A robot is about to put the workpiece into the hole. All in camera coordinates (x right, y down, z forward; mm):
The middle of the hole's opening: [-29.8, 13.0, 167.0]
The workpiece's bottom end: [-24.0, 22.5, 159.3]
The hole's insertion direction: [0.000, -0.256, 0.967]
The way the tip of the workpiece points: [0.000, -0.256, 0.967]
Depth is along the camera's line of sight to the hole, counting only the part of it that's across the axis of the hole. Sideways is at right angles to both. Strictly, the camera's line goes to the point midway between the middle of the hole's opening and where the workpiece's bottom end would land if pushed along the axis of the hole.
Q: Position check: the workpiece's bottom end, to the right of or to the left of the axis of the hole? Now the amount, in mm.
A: 8.3 mm right
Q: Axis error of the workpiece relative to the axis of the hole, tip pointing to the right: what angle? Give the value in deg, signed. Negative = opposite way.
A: 0
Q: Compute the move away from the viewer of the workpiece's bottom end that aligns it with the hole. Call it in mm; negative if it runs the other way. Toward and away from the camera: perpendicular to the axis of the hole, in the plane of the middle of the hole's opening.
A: -4.0
